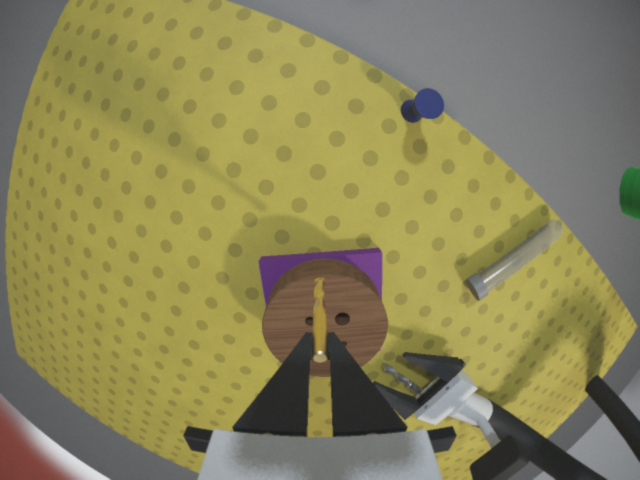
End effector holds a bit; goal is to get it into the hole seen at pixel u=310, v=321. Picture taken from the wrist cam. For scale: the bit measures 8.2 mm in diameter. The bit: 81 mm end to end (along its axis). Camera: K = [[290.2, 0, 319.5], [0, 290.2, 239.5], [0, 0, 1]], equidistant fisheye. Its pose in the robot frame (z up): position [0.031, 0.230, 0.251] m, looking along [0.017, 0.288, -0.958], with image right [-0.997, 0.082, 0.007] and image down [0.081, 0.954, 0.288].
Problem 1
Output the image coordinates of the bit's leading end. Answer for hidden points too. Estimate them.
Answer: x=319, y=279
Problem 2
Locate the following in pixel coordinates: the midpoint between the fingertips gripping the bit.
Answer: x=319, y=336
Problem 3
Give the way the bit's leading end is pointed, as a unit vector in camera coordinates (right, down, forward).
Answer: [0.00, -0.38, 0.93]
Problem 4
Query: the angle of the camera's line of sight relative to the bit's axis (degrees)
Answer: 30°
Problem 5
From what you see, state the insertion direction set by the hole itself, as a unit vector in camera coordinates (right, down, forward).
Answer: [-0.01, -0.29, 0.96]
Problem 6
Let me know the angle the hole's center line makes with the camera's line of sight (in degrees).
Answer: 33°
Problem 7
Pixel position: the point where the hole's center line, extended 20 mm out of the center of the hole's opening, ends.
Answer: x=309, y=335
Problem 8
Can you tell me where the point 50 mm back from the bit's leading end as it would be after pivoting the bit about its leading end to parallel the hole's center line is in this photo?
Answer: x=320, y=314
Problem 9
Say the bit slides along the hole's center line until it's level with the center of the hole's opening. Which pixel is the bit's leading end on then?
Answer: x=319, y=275
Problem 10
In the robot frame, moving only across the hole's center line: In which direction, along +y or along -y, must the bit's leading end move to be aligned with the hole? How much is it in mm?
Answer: +y, 40.4 mm
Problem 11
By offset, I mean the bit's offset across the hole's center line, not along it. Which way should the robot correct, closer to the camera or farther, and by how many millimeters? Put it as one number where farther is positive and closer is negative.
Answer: +41.3 mm
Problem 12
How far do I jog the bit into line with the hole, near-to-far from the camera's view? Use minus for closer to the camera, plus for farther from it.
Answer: +41.3 mm
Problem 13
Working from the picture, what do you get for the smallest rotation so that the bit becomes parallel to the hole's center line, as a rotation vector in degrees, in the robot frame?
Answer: [6, -1, 0]
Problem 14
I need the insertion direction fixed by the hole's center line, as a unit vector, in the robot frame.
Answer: [0.00, 0.00, -1.00]
